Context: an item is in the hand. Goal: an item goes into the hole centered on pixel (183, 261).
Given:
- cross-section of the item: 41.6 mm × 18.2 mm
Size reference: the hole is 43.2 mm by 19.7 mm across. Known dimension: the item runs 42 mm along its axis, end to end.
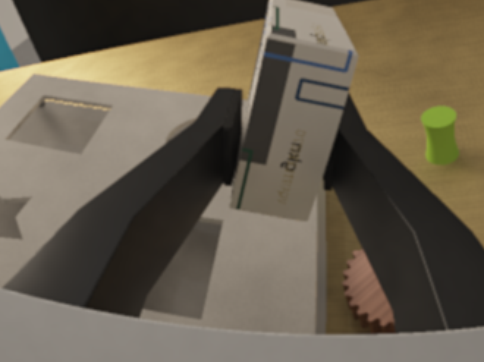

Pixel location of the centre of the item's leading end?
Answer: (269, 169)
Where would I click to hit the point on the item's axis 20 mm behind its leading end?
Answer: (286, 102)
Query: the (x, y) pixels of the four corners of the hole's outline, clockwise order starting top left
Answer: (170, 212), (223, 220), (201, 319), (137, 308)
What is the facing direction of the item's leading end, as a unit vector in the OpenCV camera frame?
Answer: [-0.20, 0.93, 0.32]
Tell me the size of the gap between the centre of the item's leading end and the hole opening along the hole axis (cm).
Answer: 4.46 cm
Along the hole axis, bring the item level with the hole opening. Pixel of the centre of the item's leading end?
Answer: (258, 270)
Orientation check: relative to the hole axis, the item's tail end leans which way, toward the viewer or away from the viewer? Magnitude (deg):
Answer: away, 8°
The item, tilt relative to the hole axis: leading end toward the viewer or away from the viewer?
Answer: toward
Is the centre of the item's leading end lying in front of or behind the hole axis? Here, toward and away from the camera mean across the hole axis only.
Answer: in front
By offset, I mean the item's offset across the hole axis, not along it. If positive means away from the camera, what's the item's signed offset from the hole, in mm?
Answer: -2.8 mm
